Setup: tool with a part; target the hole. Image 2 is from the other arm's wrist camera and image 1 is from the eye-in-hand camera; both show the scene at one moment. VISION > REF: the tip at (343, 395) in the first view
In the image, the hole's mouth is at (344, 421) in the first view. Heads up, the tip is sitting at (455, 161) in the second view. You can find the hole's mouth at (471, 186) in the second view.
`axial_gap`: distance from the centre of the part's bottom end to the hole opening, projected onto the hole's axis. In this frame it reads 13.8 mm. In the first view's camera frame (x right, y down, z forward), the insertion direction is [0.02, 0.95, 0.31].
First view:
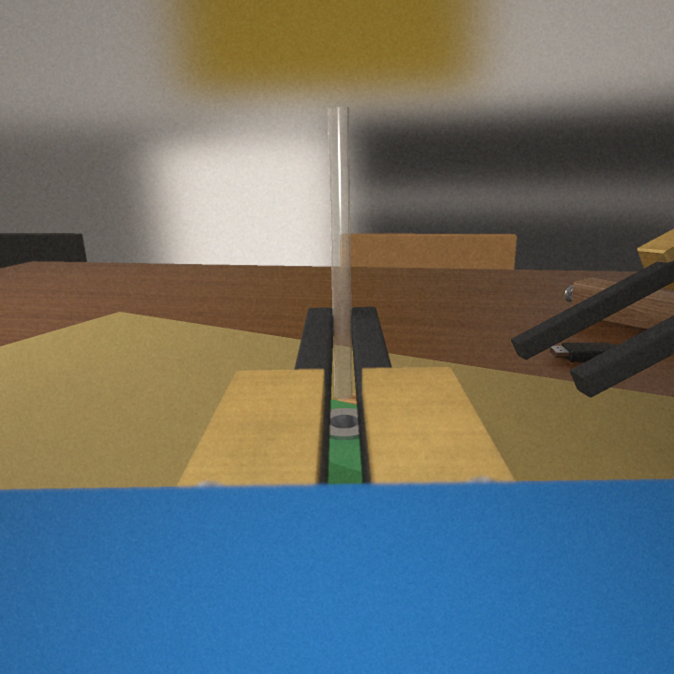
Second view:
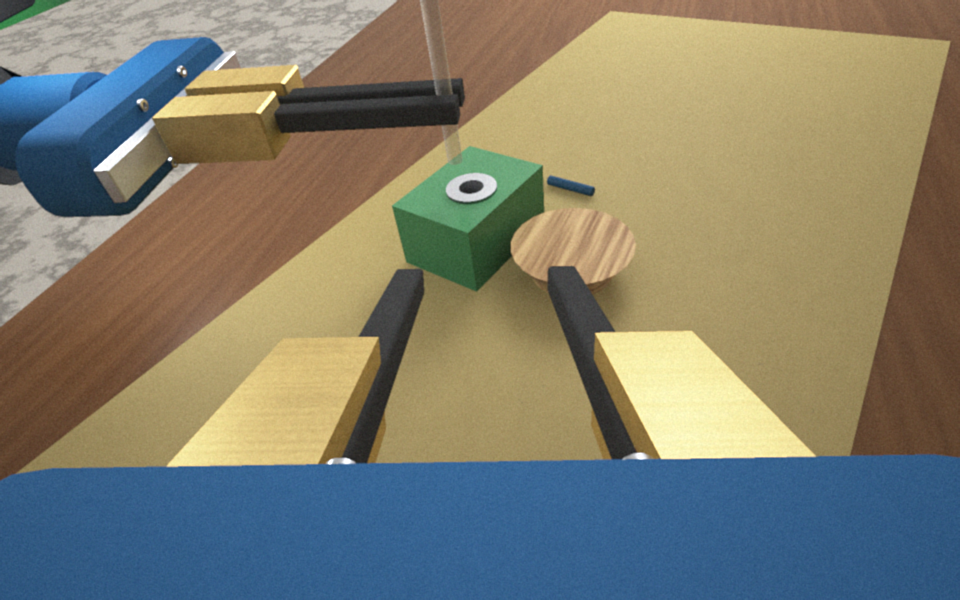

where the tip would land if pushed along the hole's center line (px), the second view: (459, 187)
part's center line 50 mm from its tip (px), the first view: (341, 263)

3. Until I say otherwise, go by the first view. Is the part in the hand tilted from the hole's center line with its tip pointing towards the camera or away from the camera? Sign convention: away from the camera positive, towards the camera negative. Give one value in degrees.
0
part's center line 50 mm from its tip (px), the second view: (436, 48)
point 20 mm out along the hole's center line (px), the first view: (343, 374)

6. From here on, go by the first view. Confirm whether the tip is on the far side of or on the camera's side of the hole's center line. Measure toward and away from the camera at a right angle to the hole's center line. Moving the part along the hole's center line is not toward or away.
camera's side
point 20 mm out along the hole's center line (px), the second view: (465, 148)
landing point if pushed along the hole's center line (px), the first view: (344, 428)

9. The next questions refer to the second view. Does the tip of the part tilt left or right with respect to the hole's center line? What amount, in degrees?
0°
